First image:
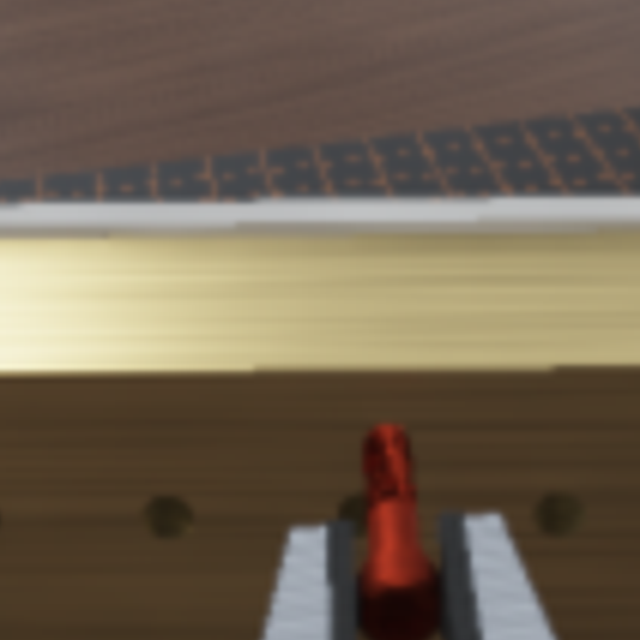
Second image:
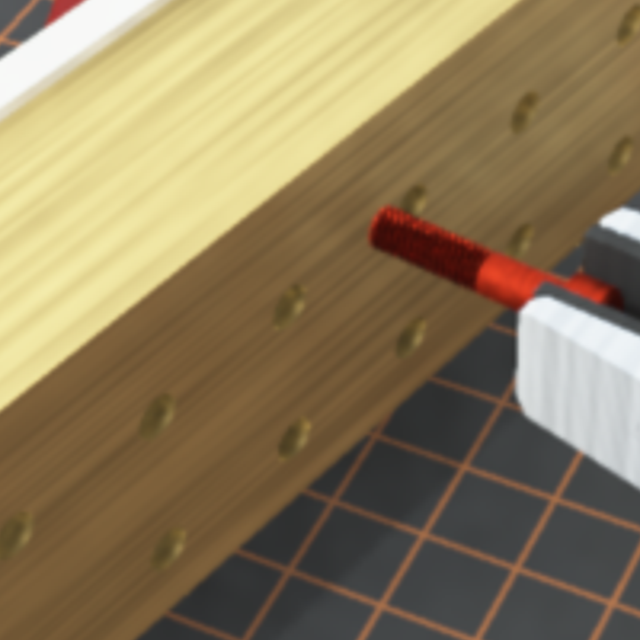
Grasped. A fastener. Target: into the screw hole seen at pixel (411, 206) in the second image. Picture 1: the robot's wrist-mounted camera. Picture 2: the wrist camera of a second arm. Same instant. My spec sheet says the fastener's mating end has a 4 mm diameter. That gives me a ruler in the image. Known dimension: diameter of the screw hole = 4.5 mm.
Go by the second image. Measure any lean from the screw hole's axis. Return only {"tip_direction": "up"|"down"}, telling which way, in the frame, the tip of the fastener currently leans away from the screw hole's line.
{"tip_direction": "down"}
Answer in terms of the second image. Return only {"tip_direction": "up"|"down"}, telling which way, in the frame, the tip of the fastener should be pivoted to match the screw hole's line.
{"tip_direction": "up"}
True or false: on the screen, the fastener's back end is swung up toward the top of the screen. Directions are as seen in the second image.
True
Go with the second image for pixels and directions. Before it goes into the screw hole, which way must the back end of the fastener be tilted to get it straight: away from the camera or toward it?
The back end must be tilted 4° toward the camera.
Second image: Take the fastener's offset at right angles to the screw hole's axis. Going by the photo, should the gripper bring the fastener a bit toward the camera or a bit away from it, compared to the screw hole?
A bit away from the camera, 18 mm.
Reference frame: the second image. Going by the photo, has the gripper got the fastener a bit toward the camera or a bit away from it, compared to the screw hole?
A bit toward the camera, 18 mm.
